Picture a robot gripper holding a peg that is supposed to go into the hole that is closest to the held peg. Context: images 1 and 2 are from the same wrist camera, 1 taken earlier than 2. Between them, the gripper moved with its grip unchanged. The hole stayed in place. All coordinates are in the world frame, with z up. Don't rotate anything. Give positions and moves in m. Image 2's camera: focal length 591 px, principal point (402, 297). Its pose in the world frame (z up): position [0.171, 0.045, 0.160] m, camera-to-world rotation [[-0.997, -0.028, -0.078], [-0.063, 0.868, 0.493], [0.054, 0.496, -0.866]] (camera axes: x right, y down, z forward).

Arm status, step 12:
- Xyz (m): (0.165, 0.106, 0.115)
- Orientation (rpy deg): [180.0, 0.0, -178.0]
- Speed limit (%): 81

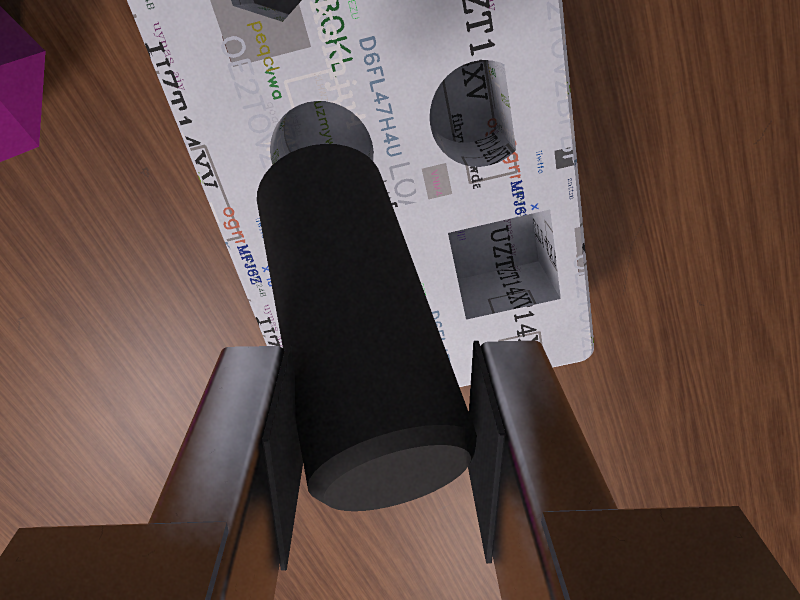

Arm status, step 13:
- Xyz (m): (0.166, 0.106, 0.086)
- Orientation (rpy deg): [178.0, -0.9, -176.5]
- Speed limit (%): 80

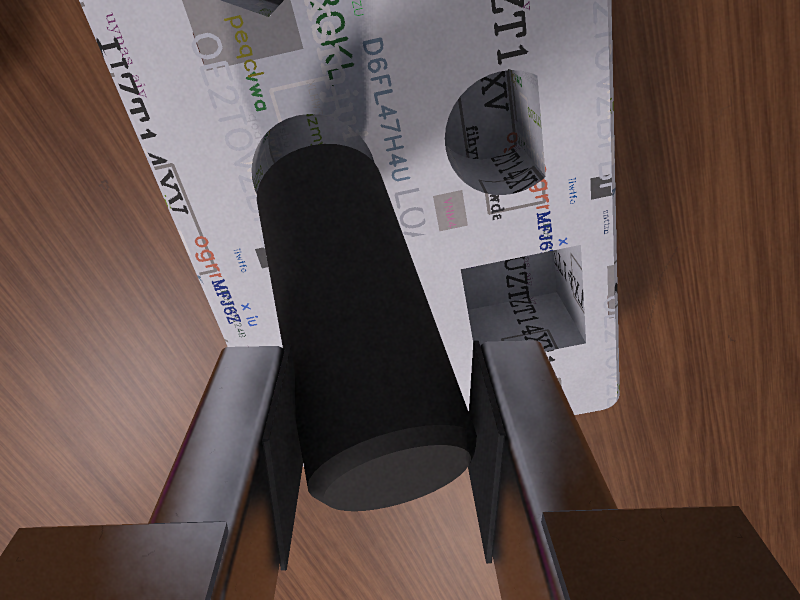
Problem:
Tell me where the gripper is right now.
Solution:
(0.166, 0.106, 0.086)
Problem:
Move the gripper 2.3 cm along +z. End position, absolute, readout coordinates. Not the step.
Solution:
(0.166, 0.106, 0.109)
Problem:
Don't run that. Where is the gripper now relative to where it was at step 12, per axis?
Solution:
(0.001, 0.000, -0.029)
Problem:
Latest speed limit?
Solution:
80%
